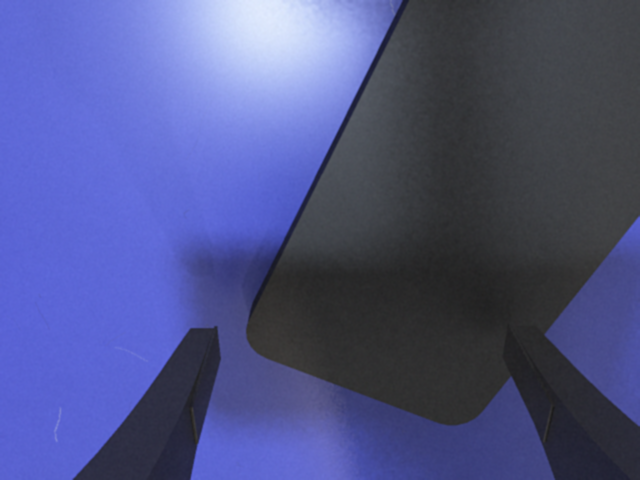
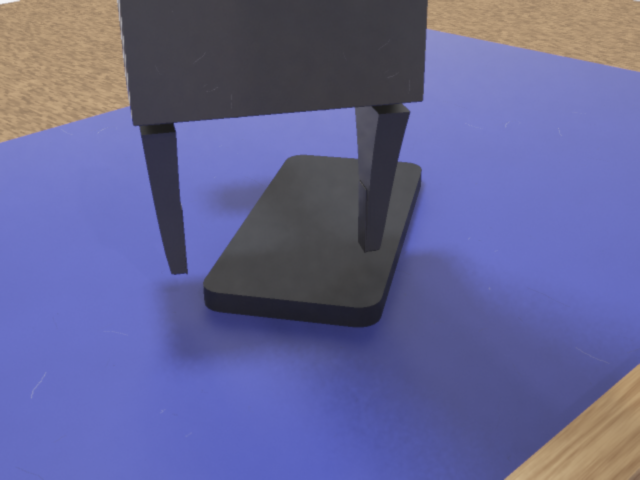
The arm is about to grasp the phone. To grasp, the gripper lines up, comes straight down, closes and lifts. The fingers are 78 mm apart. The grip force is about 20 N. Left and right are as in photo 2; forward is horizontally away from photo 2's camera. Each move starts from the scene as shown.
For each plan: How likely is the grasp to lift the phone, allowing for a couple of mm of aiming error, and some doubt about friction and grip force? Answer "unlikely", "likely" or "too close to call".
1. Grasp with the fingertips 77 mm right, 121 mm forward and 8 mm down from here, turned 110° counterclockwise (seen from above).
unlikely
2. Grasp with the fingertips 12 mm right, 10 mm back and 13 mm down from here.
unlikely
